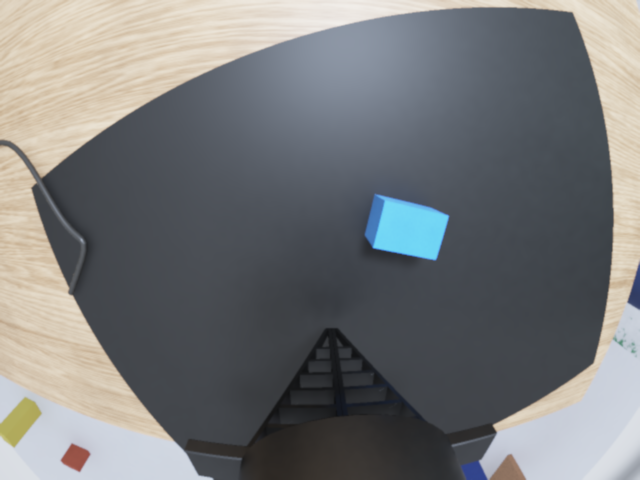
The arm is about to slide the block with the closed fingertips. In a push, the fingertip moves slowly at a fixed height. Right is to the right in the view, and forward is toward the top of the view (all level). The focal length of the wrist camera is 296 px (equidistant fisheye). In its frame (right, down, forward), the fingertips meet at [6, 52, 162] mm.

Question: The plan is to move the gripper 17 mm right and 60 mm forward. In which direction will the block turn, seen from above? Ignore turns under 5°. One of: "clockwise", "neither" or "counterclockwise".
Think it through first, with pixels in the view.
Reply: The push goes from [331, 331] to [366, 227].
In the view, it goes mostly up.
The center of mass is at [404, 226].
The push's line passes left of the center of mass.
Pushing up, left of the center of mass, turns it clockwise.
Answer: clockwise

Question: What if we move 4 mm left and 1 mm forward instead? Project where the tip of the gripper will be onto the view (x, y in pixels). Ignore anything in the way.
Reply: [323, 330]

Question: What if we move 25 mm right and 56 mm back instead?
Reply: [367, 397]

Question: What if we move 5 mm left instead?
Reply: [323, 331]
